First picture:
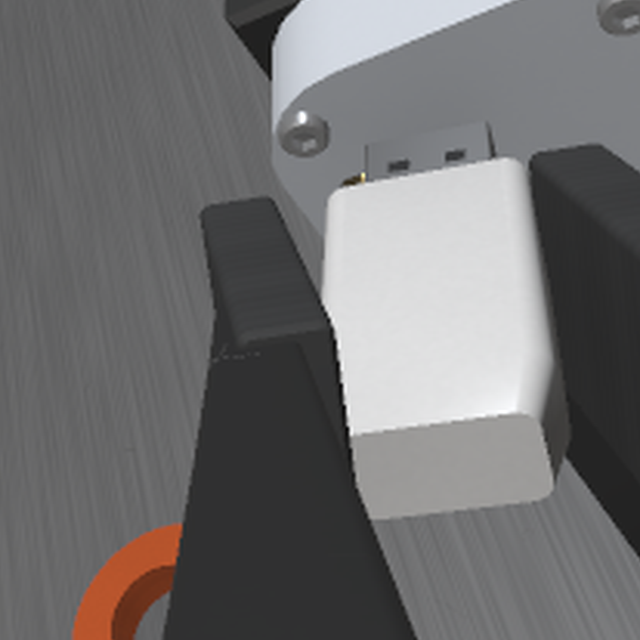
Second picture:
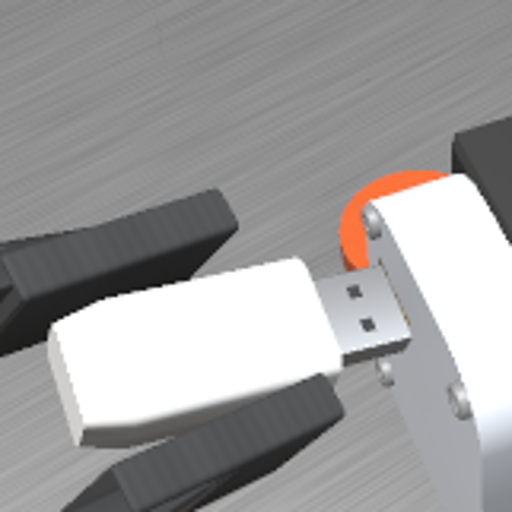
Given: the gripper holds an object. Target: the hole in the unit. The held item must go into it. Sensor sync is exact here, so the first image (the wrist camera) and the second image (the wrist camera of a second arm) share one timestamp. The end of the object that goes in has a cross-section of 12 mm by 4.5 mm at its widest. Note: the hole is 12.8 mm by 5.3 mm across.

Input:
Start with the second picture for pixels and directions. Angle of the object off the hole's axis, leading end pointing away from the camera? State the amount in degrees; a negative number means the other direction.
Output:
+13

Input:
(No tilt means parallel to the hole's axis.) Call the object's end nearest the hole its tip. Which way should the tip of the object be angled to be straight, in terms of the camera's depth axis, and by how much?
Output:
Toward the camera, 13°

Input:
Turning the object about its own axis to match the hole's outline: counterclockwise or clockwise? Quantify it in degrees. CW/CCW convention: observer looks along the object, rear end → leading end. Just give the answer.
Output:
counterclockwise, 14°

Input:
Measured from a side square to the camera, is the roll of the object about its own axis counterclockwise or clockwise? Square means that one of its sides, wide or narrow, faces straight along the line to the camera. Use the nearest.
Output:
counterclockwise

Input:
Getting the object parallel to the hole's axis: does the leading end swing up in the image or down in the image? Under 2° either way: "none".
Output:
up

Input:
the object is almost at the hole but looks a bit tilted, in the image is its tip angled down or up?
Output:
its tip is angled down.

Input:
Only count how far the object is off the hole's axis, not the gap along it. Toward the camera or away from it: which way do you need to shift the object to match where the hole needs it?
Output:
Away

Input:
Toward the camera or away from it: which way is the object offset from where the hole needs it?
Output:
Toward

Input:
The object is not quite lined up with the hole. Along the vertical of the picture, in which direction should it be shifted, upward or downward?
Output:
Upward

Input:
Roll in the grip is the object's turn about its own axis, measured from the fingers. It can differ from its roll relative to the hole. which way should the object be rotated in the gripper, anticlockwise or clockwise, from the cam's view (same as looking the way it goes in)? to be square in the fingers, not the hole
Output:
clockwise

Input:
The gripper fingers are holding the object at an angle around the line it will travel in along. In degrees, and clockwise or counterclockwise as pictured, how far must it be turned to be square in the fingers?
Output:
9 degrees, clockwise
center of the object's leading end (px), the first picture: [430, 150]
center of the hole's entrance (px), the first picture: [408, 177]
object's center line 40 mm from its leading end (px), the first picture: [441, 409]
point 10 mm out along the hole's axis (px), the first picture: [414, 250]
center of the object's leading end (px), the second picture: [393, 307]
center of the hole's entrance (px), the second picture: [394, 298]
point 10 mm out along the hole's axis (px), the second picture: [328, 321]
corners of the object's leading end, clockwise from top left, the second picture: [382, 263], [414, 337], [405, 352], [374, 278]
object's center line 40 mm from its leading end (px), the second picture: [116, 373]
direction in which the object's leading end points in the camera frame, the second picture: [0.88, -0.16, 0.44]
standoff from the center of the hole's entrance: 1.5 mm
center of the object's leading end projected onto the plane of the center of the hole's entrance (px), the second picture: [403, 303]
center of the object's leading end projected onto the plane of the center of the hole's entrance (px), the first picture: [429, 140]

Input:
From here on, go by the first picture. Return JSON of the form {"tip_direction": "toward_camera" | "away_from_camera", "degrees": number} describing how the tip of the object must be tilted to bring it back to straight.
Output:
{"tip_direction": "toward_camera", "degrees": 14}

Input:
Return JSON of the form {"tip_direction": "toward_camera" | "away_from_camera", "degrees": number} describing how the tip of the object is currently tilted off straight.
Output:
{"tip_direction": "away_from_camera", "degrees": 14}
